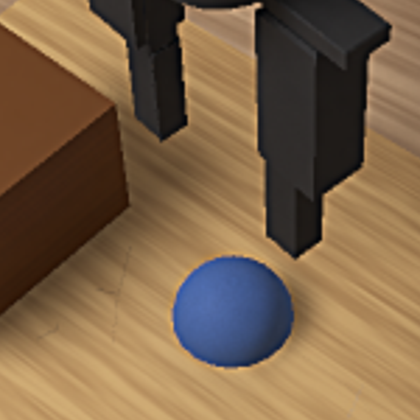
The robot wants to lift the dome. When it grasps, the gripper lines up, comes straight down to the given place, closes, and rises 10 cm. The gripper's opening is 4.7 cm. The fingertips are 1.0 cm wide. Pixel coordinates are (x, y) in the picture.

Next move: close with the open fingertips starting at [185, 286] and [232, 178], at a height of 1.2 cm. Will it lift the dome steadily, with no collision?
No.
